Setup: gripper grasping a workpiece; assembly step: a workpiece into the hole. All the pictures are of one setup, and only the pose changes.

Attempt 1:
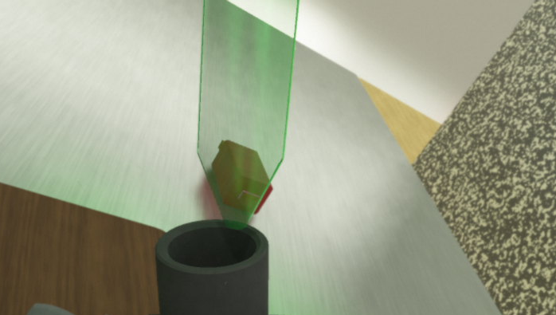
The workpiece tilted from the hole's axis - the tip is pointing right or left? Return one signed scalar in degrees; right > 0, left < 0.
-5

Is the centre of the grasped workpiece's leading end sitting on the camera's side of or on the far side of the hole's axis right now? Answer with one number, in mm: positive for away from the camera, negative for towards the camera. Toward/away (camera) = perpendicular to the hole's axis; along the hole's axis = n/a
3.7

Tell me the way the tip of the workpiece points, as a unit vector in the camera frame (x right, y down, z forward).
[-0.08, 0.93, 0.36]

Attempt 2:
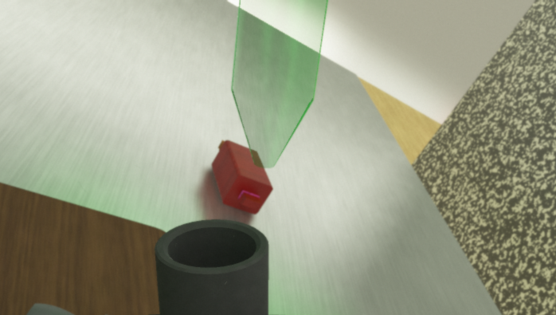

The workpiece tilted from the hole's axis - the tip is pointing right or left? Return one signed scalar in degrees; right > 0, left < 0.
-6

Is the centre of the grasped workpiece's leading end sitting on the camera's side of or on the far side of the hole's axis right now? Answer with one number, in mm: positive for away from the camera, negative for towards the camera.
12.3

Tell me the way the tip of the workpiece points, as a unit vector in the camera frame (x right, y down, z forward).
[-0.11, 0.93, 0.35]

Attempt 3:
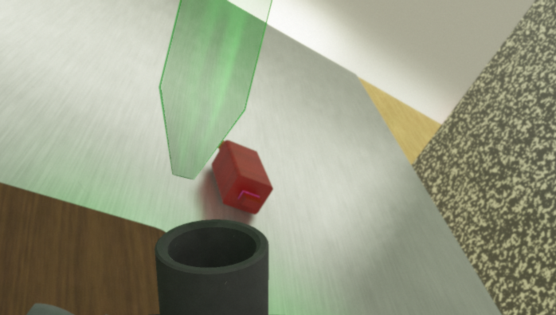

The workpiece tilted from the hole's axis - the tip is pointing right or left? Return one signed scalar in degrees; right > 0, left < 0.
-16

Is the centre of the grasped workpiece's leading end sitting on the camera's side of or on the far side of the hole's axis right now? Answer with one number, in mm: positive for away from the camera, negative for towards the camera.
2.3

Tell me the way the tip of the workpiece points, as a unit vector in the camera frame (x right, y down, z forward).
[-0.24, 0.97, 0.02]

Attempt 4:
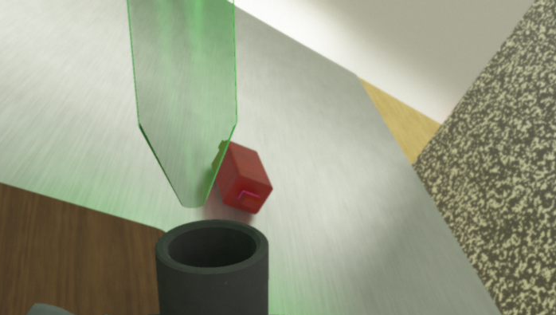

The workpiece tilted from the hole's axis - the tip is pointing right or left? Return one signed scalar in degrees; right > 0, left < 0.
1

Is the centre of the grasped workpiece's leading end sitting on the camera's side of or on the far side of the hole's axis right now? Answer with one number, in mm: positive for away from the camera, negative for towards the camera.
-4.9

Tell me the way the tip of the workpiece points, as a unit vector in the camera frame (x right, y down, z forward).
[0.01, 0.93, 0.38]
